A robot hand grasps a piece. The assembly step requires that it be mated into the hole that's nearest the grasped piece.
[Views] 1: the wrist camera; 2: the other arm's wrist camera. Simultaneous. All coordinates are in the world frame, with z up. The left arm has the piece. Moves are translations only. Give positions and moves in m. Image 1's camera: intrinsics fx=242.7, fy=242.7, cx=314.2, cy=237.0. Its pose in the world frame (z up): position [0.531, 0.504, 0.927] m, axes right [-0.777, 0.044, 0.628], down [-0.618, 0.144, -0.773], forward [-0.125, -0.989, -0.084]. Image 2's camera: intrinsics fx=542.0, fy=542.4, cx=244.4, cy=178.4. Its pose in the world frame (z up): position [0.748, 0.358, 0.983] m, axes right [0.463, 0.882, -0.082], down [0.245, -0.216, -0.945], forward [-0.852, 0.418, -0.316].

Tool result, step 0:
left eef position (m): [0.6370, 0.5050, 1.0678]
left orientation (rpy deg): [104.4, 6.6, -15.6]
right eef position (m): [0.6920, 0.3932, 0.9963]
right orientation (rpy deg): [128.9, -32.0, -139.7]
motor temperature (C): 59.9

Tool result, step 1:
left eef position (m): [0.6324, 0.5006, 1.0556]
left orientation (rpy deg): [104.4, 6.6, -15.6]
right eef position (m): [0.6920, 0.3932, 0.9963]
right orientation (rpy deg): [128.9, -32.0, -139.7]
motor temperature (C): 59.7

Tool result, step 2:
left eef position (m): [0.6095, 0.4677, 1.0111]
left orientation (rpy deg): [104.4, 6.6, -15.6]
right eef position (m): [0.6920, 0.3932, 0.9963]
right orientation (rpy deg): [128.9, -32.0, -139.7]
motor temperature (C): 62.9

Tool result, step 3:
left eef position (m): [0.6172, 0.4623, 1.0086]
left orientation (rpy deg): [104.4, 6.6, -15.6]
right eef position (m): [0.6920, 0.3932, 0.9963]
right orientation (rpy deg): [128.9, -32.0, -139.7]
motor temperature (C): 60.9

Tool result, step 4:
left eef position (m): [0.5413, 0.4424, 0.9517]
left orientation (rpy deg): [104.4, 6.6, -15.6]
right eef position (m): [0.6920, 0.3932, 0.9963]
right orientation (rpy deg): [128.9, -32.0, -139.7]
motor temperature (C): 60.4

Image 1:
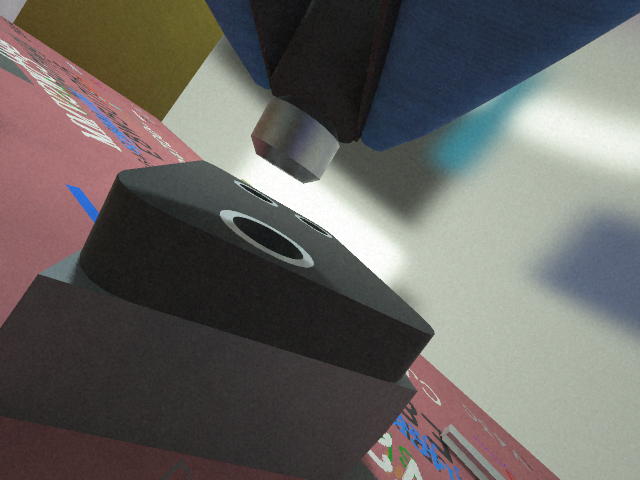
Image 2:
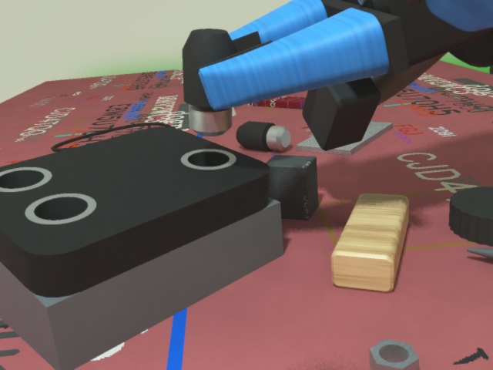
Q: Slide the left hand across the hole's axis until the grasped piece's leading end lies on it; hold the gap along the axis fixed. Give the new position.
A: [0.5354, 0.4439, 0.9524]
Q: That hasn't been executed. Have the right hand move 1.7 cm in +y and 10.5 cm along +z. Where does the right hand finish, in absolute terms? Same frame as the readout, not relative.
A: [0.6920, 0.4102, 1.1013]
